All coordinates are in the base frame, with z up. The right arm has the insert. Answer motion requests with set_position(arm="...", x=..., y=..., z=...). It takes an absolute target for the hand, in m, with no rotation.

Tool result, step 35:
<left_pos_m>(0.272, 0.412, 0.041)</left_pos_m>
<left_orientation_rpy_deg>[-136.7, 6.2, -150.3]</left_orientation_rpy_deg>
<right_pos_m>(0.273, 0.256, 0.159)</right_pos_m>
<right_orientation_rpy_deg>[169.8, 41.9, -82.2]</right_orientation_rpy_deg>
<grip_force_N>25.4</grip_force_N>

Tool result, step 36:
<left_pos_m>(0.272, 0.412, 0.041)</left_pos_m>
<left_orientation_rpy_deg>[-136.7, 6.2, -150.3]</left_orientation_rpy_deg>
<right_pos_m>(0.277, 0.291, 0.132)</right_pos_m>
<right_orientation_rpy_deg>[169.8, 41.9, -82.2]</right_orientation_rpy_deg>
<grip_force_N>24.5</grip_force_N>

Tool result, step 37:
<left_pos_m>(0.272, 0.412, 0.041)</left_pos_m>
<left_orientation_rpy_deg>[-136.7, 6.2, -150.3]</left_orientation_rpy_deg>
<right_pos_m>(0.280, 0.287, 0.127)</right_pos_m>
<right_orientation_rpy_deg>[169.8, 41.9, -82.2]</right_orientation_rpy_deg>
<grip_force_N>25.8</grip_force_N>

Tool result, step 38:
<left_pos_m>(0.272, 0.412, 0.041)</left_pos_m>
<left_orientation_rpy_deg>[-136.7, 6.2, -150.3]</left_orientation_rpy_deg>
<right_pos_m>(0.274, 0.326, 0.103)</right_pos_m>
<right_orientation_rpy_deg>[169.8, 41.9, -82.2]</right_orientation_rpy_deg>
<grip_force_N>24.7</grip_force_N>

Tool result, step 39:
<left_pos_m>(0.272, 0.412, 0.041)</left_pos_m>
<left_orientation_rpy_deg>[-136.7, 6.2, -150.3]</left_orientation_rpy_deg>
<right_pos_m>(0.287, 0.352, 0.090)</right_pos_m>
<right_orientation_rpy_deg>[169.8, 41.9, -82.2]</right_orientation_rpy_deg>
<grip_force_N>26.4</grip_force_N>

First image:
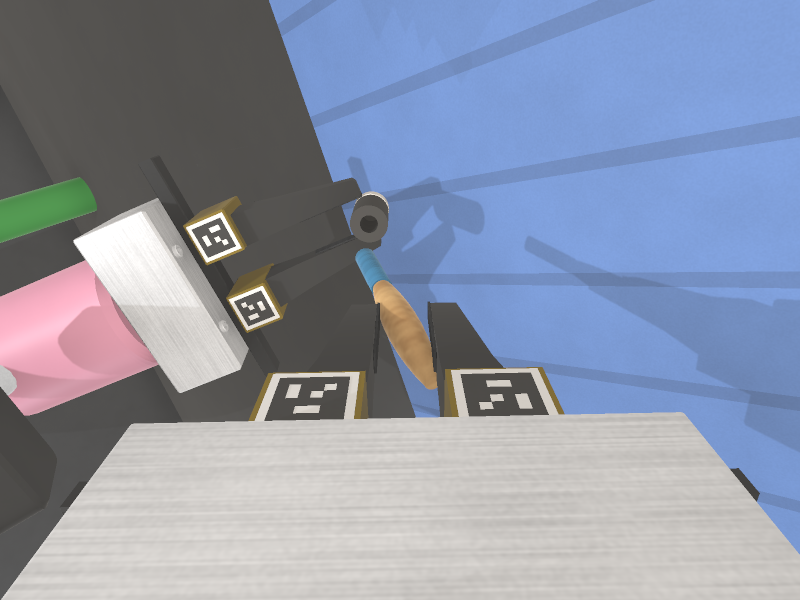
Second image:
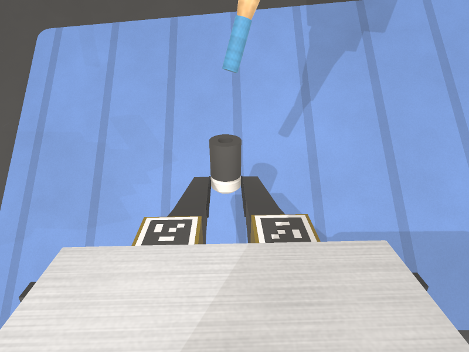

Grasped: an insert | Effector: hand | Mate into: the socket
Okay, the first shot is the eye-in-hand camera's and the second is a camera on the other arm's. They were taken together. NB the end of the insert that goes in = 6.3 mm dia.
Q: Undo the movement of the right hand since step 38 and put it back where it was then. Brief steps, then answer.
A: Now at (0.287, 0.352, 0.090)
Move by (-0.013, -0.026, 0.013)
x: 0.287 - 0.013 = 0.274
y: 0.352 - 0.026 = 0.326
z: 0.090 + 0.013 = 0.103
Answer: set_position(arm="right", x=0.274, y=0.326, z=0.103)
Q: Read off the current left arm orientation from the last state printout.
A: [-136.7, 6.2, -150.3]
